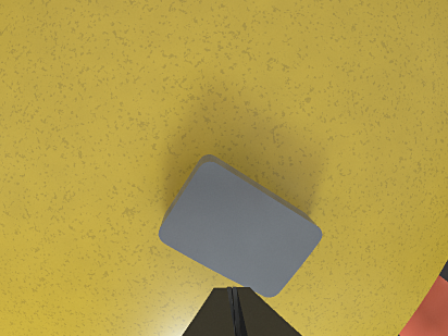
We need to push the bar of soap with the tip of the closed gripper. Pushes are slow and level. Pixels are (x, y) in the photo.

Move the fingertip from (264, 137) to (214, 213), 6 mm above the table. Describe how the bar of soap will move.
It slides, and turns counterclockwise by about 40° (seen from above).
